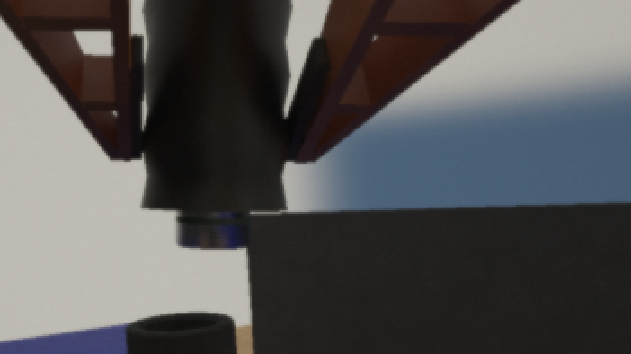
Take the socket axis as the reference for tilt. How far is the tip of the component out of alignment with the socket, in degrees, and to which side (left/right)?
6 degrees, left
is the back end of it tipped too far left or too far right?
right
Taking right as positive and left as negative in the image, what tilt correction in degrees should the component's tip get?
6°
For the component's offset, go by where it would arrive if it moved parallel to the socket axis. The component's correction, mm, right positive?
-6.2 mm
